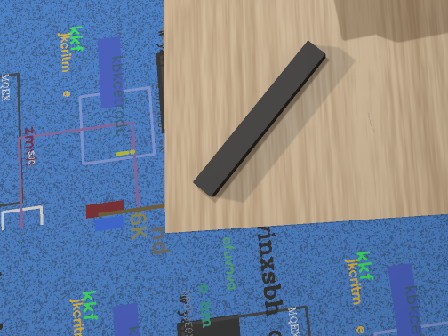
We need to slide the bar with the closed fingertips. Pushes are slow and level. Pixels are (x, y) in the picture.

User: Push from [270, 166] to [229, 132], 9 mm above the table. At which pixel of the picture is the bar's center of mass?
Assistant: [261, 117]

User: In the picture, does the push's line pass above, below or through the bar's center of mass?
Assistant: Below it

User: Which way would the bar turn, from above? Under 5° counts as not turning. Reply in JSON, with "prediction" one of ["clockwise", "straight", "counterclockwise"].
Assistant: {"prediction": "clockwise"}
